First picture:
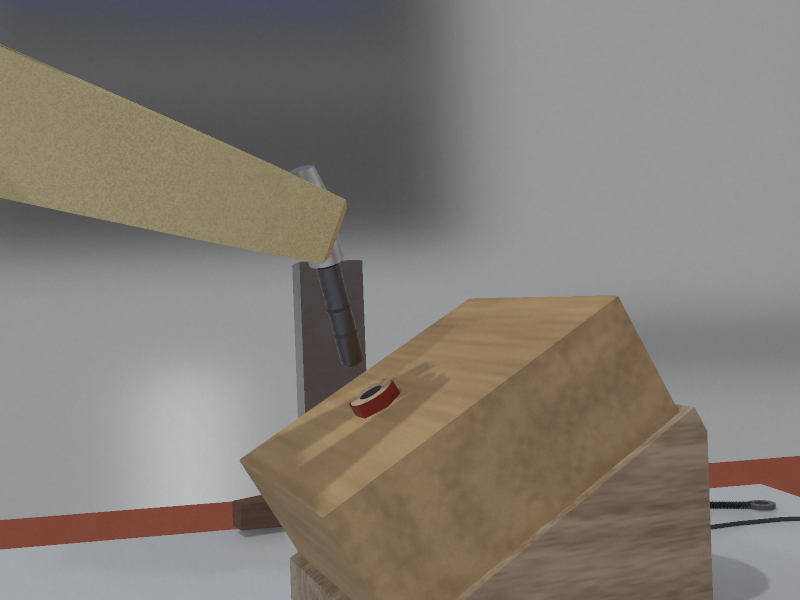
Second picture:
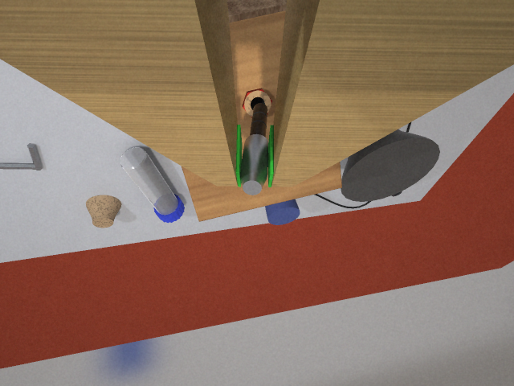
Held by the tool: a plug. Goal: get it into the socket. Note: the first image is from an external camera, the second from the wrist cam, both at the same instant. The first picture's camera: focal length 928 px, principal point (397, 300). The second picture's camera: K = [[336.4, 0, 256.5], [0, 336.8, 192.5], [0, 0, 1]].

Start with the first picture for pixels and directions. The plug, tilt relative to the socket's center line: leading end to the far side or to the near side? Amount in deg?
far side, 10°
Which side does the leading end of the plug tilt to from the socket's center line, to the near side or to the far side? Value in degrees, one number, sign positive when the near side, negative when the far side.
-10
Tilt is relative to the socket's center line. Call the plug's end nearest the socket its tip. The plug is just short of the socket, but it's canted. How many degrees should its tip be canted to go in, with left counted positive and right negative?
-15°
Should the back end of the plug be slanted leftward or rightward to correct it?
It should be slanted leftward.
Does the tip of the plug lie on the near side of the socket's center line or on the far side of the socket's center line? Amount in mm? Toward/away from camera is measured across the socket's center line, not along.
0 mm
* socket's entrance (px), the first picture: (370, 392)
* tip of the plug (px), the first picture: (353, 363)
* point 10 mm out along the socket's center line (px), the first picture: (352, 362)
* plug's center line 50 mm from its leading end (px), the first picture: (307, 189)
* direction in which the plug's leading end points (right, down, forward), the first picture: [0.22, 0.92, 0.33]
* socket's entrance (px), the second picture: (257, 104)
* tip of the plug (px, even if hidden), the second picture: (260, 108)
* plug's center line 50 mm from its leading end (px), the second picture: (253, 177)
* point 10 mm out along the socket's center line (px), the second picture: (260, 108)
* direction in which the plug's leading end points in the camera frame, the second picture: [0.06, -0.65, 0.76]
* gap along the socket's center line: 10 mm
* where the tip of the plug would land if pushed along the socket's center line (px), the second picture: (257, 104)
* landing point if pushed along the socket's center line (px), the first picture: (370, 392)
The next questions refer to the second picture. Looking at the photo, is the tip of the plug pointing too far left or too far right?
It's pointing too far right.
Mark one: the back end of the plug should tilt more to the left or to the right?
right
